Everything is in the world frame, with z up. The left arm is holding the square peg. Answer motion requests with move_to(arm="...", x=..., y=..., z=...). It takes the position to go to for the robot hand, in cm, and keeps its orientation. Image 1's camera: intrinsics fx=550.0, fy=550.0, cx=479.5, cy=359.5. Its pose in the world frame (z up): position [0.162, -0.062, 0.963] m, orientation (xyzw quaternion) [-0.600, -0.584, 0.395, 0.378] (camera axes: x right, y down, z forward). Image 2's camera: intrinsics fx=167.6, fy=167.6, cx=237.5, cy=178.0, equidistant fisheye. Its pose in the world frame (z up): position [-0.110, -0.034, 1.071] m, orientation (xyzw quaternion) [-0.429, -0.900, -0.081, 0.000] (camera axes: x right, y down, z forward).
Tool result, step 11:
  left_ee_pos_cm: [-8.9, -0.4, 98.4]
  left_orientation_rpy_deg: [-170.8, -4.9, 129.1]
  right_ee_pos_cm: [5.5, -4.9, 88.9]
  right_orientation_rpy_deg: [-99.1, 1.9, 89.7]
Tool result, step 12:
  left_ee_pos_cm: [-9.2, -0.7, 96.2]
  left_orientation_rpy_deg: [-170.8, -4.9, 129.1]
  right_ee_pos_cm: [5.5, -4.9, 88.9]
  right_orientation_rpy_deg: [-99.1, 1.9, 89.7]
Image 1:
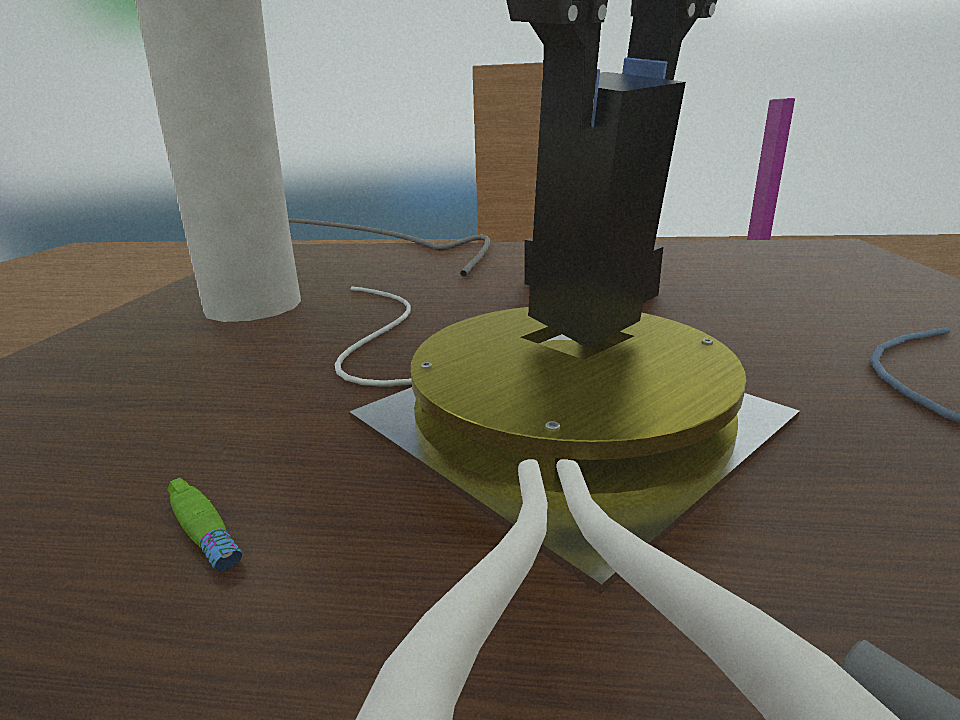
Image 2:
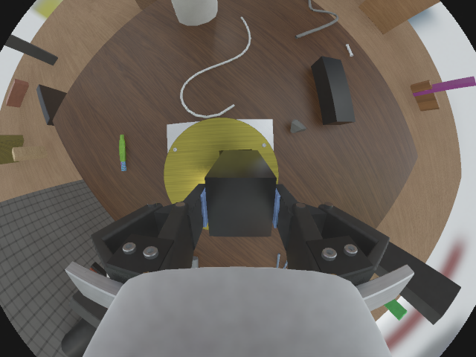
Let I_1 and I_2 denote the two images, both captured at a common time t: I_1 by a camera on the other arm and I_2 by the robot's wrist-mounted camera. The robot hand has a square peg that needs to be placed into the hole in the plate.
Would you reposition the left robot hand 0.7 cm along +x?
move_to(arm="left", x=-8.5, y=-0.7, z=96.2)
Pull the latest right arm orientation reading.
[-99.1, 1.9, 89.7]
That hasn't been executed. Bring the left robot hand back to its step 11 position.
move_to(arm="left", x=-8.9, y=-0.4, z=98.4)
